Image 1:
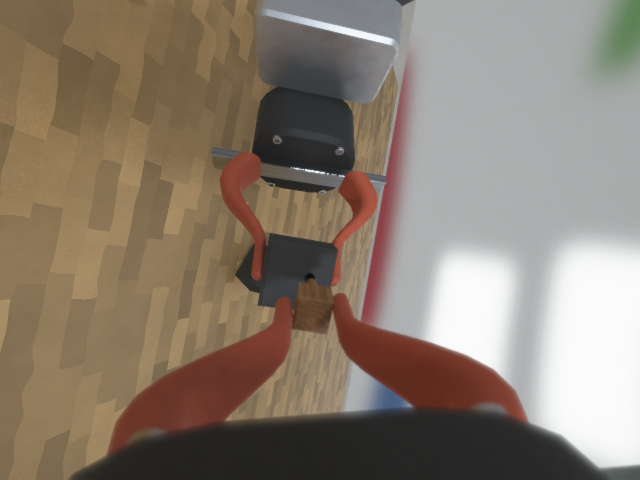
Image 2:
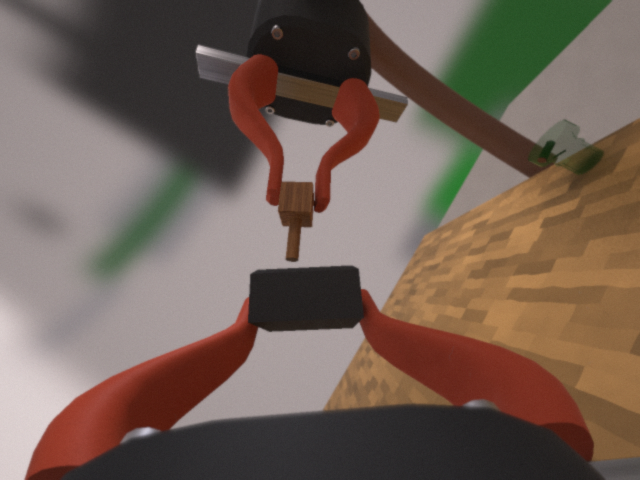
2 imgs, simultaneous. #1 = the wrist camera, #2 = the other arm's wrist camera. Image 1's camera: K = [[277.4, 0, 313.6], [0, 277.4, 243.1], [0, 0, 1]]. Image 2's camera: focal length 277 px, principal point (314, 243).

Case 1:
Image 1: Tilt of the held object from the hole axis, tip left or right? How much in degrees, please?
6° right
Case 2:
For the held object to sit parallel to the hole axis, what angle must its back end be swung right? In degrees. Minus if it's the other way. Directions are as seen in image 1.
6
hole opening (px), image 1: (309, 278)
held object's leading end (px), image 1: (311, 283)
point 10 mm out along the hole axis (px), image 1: (312, 286)
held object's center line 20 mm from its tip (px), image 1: (312, 303)
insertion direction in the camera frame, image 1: [-0.12, -0.22, 0.97]
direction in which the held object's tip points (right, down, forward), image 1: [-0.03, -0.23, 0.97]
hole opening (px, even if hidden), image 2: (292, 279)
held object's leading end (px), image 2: (291, 259)
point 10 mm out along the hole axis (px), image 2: (291, 252)
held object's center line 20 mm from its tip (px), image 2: (296, 211)
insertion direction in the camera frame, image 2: [0.04, 0.93, -0.38]
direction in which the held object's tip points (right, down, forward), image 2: [-0.06, 0.92, -0.39]
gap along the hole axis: 7.3 mm
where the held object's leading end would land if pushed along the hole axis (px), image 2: (292, 279)
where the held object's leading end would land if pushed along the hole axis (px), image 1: (309, 278)
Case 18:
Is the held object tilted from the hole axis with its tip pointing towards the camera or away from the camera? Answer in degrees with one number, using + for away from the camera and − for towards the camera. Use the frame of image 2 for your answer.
-1
